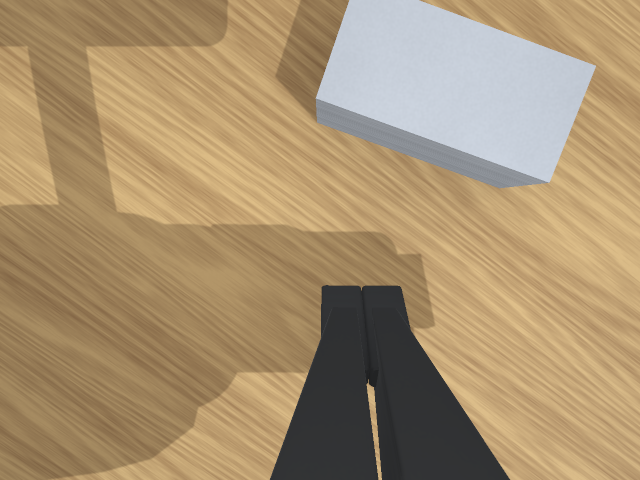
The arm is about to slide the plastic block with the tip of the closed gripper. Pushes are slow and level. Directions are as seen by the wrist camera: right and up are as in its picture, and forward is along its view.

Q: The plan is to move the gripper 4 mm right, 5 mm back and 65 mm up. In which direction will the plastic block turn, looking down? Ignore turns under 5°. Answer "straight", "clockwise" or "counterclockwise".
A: clockwise
